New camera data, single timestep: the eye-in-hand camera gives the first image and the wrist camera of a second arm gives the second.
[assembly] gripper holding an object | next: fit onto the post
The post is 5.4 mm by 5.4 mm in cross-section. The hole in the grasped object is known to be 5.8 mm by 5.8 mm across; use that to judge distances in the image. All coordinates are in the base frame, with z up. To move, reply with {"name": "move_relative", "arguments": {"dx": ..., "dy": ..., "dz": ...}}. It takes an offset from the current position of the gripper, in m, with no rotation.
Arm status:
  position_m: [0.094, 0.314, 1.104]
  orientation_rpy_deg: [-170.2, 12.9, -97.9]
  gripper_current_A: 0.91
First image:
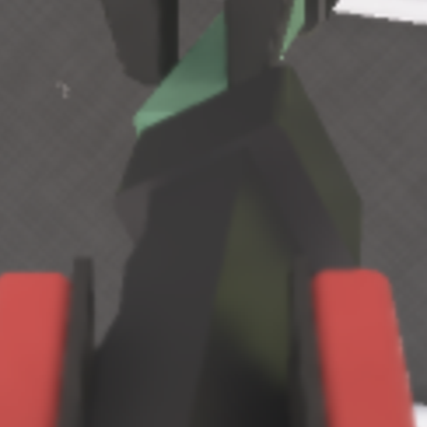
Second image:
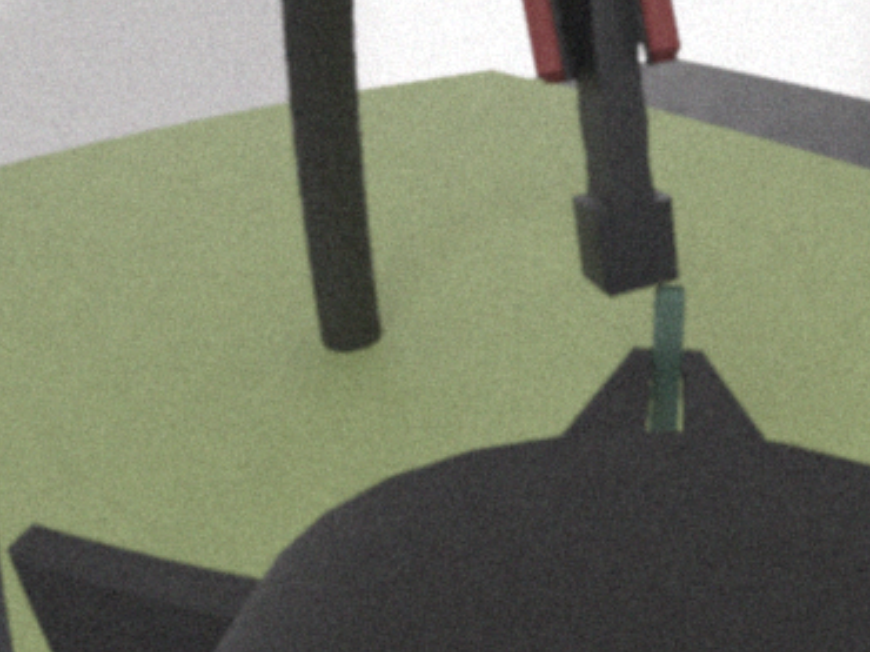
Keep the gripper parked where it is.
{"name": "move_relative", "arguments": {"dx": 0.000, "dy": 0.000, "dz": 0.000}}

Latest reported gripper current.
0.91 A
